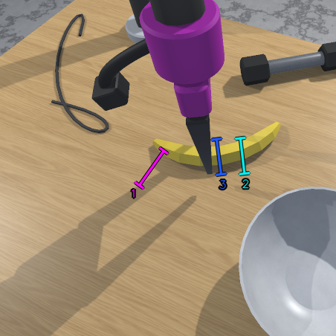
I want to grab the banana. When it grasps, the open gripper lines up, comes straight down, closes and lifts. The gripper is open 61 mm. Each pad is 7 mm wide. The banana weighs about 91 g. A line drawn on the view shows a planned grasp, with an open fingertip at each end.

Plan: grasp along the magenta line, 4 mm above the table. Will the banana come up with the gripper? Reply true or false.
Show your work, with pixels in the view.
Open fingertips: [139, 185] and [163, 150]
Way in: a finger hits the banana at [163, 145].
Answer: false
